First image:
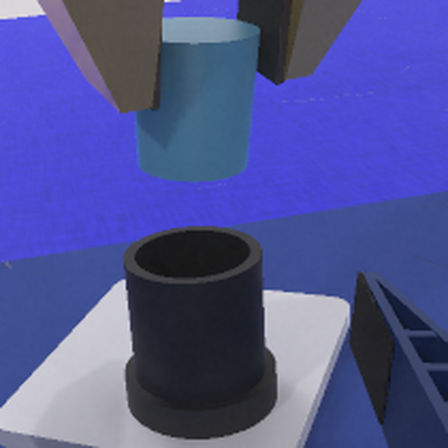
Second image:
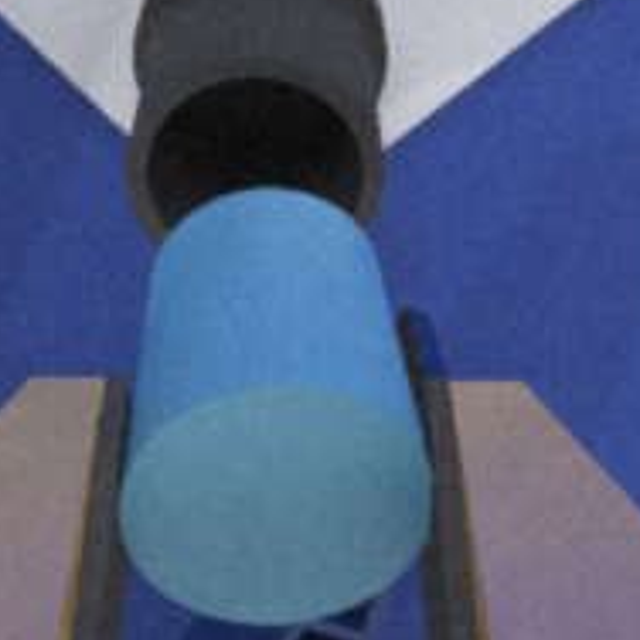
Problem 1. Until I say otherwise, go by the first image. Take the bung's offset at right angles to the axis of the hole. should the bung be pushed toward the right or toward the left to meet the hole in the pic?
toward the left
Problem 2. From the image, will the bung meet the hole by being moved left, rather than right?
Yes
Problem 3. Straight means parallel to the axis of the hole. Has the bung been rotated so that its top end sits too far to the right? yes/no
yes
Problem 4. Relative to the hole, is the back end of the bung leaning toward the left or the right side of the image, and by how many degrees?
Toward the right side, 4 degrees
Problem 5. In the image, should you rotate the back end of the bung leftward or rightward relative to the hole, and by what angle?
Leftward, 4°
